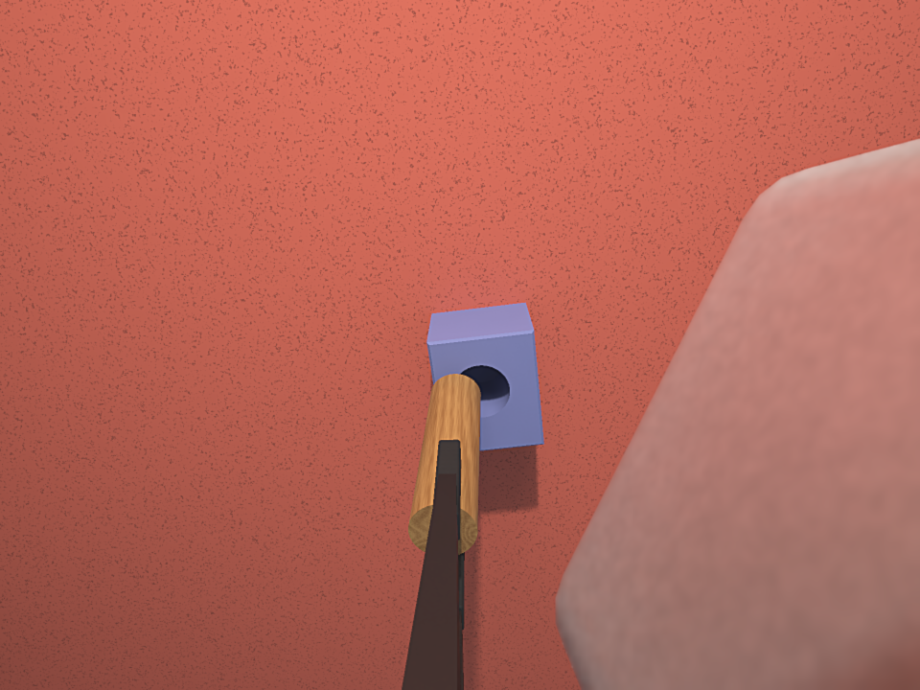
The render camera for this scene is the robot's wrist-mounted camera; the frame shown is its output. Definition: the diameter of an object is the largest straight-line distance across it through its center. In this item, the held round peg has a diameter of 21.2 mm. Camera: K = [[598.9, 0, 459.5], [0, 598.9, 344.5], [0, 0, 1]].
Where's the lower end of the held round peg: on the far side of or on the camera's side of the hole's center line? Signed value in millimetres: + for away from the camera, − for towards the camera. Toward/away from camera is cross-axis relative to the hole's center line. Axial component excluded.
1.3
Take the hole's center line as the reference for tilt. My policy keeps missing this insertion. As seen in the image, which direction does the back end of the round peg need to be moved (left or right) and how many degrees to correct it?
Right, 2 degrees
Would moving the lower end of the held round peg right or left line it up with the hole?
Right
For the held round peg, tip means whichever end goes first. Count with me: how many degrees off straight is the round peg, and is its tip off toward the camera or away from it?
5 degrees, toward the camera.
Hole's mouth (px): (481, 391)
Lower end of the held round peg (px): (455, 395)
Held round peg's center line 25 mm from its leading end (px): (452, 429)
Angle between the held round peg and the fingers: 5°
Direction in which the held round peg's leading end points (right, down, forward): [0.04, -0.44, 0.90]
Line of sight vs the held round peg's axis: 31°
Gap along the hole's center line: 1.1 mm
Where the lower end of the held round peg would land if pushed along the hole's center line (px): (455, 394)
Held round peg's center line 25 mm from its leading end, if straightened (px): (454, 424)
